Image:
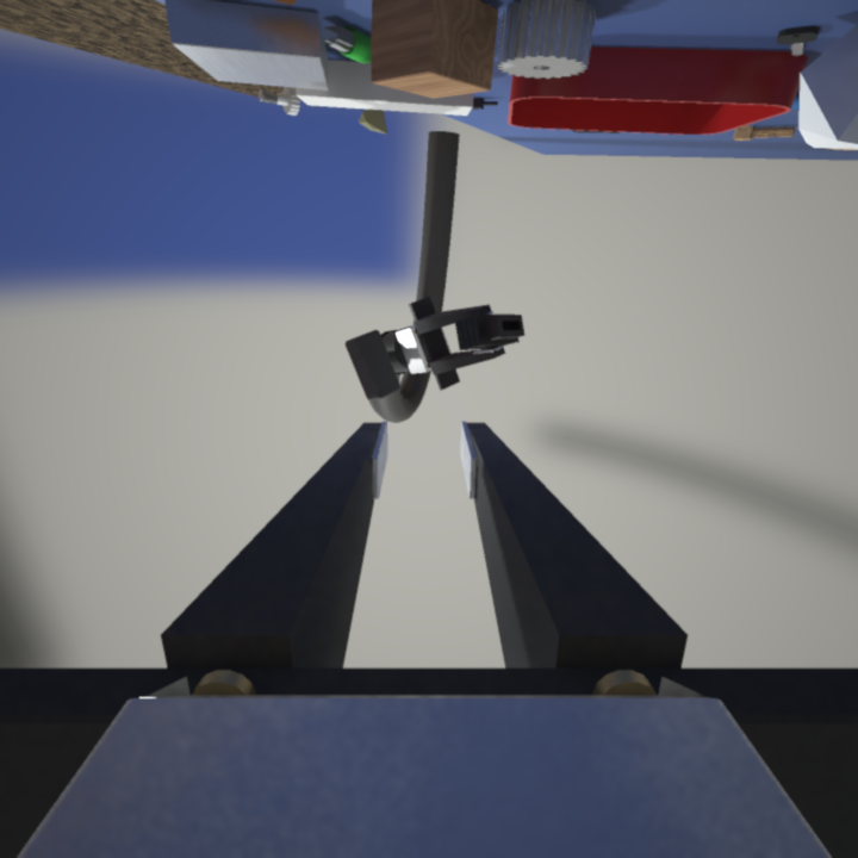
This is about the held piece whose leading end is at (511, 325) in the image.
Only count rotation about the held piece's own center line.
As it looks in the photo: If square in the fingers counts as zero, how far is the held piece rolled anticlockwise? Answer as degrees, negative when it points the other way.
-15
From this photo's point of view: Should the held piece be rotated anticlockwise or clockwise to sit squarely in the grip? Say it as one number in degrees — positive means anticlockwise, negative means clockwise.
15
